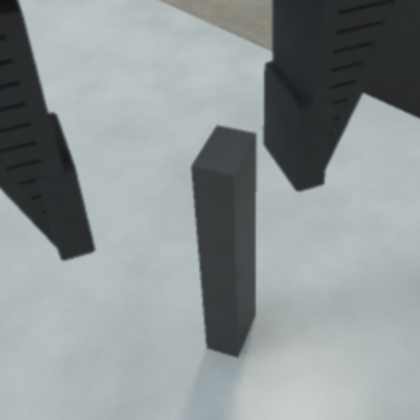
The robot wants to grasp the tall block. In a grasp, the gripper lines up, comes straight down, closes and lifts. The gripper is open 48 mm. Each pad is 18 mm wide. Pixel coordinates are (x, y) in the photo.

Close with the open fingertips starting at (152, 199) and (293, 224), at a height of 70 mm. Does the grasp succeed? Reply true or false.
true
